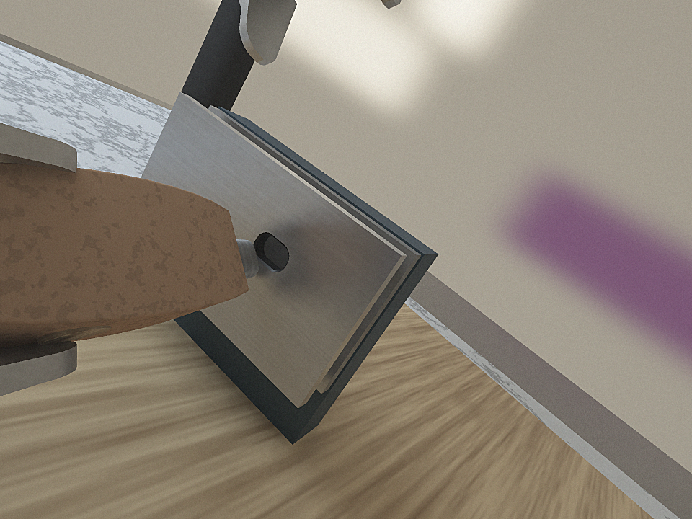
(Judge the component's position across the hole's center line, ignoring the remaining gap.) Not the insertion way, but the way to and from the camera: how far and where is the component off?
5.9 mm too far from the camera
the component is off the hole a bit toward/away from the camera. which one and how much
away, 5.9 mm
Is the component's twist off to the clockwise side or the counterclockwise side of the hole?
clockwise
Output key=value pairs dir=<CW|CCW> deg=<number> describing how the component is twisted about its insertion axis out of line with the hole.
dir=CW deg=37
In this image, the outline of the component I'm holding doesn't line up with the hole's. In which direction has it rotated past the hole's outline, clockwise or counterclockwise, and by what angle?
Clockwise, 37°.
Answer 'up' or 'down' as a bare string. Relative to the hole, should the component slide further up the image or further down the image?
up
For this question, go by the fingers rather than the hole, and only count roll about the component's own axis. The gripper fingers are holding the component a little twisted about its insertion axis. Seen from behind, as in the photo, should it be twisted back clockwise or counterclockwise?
Clockwise
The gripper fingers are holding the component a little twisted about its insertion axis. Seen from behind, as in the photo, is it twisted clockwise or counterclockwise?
Counterclockwise
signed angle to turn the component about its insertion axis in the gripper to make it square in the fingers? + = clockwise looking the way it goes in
+17°
